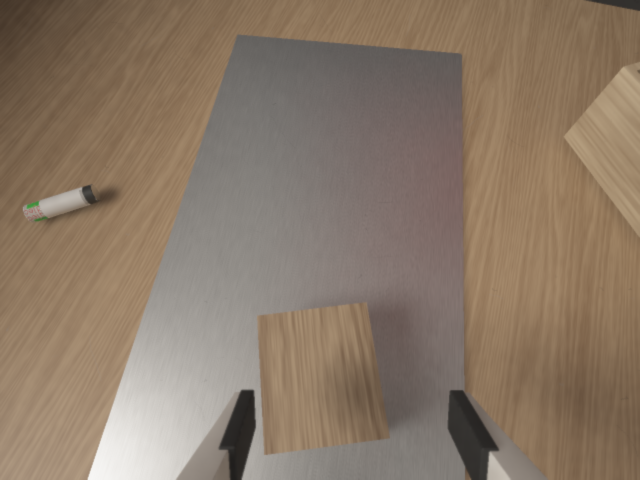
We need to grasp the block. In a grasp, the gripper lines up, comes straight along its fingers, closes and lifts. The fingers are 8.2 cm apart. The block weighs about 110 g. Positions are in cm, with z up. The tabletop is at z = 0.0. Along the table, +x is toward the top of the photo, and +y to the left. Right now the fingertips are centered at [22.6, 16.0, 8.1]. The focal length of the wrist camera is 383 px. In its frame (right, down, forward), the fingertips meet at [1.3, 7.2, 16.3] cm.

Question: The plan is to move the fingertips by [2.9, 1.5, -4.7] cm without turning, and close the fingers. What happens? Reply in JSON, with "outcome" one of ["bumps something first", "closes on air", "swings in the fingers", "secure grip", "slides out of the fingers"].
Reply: {"outcome": "secure grip"}
